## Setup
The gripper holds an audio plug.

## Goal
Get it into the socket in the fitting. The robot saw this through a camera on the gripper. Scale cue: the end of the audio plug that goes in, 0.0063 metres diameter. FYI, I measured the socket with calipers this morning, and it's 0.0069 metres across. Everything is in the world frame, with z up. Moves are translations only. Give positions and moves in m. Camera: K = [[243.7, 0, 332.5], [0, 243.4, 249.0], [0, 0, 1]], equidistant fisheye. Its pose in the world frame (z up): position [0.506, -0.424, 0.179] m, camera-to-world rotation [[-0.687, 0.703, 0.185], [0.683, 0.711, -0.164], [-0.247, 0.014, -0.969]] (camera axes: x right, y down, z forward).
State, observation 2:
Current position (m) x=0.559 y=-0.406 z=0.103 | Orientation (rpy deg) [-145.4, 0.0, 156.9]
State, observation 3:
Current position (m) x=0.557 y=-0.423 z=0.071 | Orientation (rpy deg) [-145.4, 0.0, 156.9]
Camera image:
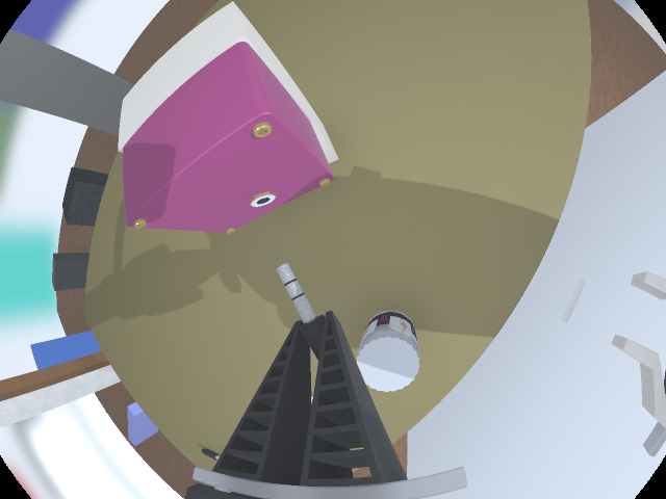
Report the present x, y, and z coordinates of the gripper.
x=0.557 y=-0.423 z=0.071
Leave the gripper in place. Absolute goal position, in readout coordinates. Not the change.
x=0.557 y=-0.423 z=0.071
